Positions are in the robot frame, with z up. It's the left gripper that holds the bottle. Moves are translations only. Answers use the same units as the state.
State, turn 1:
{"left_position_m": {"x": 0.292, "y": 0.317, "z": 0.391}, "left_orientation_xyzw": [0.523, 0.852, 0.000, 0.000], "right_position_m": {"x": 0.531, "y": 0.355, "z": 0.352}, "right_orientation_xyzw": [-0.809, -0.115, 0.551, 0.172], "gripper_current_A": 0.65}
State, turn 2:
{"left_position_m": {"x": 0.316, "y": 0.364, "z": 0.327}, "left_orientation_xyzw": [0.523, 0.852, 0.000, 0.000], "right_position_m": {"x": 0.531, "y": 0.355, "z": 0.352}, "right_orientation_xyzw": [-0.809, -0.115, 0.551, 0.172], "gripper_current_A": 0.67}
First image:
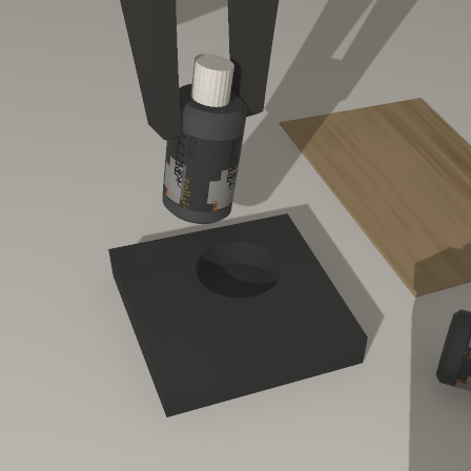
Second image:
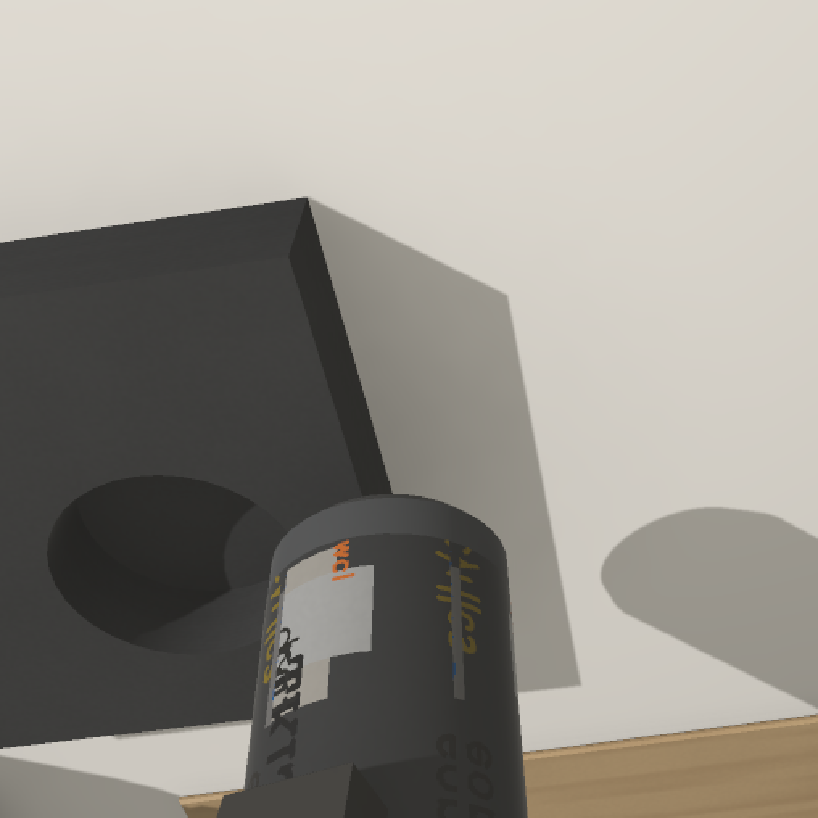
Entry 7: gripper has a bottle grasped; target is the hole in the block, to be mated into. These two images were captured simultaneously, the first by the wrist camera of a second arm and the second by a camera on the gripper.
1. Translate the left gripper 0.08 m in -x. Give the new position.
{"x": 0.236, "y": 0.364, "z": 0.327}
